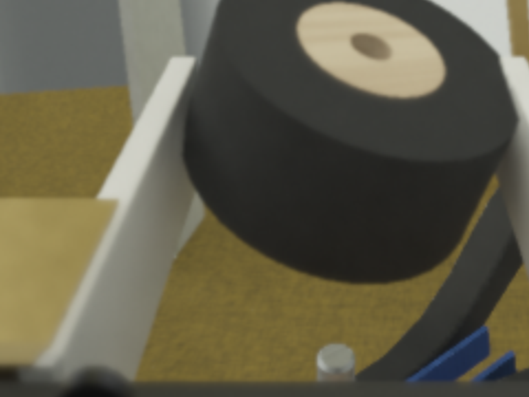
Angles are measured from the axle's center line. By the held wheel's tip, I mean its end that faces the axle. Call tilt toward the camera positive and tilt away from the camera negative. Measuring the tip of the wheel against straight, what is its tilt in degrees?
-10°
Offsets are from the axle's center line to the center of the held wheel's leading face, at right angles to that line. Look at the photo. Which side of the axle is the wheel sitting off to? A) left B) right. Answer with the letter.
A
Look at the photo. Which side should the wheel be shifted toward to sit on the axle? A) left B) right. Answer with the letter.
B
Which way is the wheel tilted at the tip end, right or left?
Left
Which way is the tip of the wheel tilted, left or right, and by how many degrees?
Left, 17 degrees
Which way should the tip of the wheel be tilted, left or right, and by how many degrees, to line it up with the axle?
Right, 17 degrees
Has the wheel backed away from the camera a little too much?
Yes
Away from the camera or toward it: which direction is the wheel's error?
Away from the camera.
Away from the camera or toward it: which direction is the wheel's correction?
Toward the camera.
